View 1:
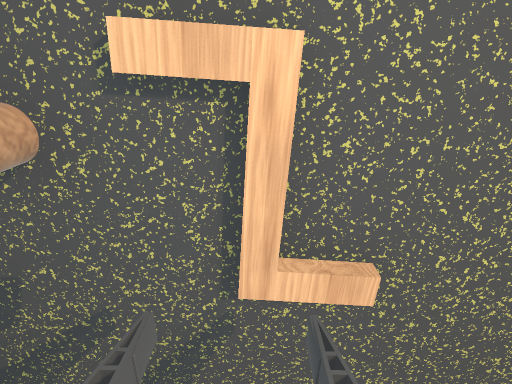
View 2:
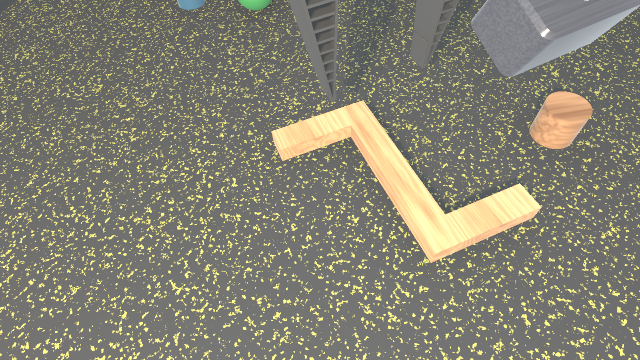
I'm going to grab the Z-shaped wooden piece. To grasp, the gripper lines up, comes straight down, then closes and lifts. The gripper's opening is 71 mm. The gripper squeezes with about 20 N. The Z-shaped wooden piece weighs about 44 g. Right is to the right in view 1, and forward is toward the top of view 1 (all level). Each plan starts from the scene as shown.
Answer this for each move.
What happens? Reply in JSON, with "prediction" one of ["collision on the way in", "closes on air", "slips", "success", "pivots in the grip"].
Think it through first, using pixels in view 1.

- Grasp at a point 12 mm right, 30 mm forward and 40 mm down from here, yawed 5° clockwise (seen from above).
Open fingertips: [192, 222] and [320, 235]
Their height above the table: 6 mm
Way in: clear.
The fingers overlap it by 7 mm from their tips.
Width at the pads: 21 mm
Once gripped, the pads press on it head-on.
Weight: about 44 g
Center of mass: [265, 184], 27 mm horizontally from the middle of where it's gripped
The pads can hold that.
Answer: {"prediction": "success"}

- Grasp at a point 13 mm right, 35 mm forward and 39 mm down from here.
Open fingertips: [193, 219] and [324, 222]
Their height above the table: 7 mm
Way in: clear.
The fingers overlap it by 6 mm from their tips.
Width at the pads: 21 mm
Once gripped, the pads press on it head-on.
Weight: about 44 g
Center of mass: [265, 184], 20 mm horizontally from the middle of where it's gripped
The pads can hold that.
Answer: {"prediction": "success"}

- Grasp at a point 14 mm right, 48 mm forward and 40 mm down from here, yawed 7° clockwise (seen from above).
Open fingertips: [195, 189] and [327, 206]
Their height above the table: 6 mm
Way in: clear.
The fingers overlap it by 7 mm from their tips.
Width at the pads: 21 mm
Once gripped, the pads press on it head-on.
Weight: about 44 g
Center of mass: [265, 184], 8 mm horizontally from the middle of where it's gripped
The pads can hold that.
Answer: {"prediction": "success"}

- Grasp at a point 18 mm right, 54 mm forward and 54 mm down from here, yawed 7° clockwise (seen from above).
Open fingertips: [205, 170] and [329, 186]
Their height above the table: -8 mm
Way in: a finger hits the table at [337, 178].
Answer: {"prediction": "collision on the way in"}

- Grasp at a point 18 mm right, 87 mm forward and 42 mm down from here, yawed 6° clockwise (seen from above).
Open fingertips: [196, 113] and [342, 131]
Their height above the table: 4 mm
Way in: clear.
The fingers overlap it by 9 mm from their tips.
Width at the pads: 21 mm
Once gripped, the pads press on it head-on.
Weight: about 44 g
Center of mass: [265, 184], 31 mm horizontally from the middle of where it's gripped
The pads can hold that.
Answer: {"prediction": "success"}

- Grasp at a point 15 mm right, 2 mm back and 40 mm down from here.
Open fingertips: [202, 274] and [321, 276]
Their height above the table: 6 mm
Way in: a finger hits the Z-shaped wooden piece at [323, 296].
Answer: {"prediction": "collision on the way in"}

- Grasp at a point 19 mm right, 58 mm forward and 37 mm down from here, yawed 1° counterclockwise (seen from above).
Open fingertips: [201, 182] and [342, 182]
Their height above the table: 9 mm
Way in: clear.
The fingers overlap it by 4 mm from their tips.
Width at the pads: 21 mm
Once gripped, the pads press on it head-on.
Weight: about 44 g
Center of mass: [265, 184], 3 mm horizontally from the middle of where it's gripped
The pads can hold that.
Answer: {"prediction": "success"}

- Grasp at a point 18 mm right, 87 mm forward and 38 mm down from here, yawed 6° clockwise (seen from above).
Open fingertips: [196, 114] and [345, 134]
Their height above the table: 8 mm
Way in: clear.
The fingers overlap it by 5 mm from their tips.
Width at the pads: 21 mm
Once gripped, the pads press on it head-on.
Weight: about 44 g
Center of mass: [265, 184], 31 mm horizontally from the middle of where it's gripped
The pads can hold that.
Answer: {"prediction": "success"}
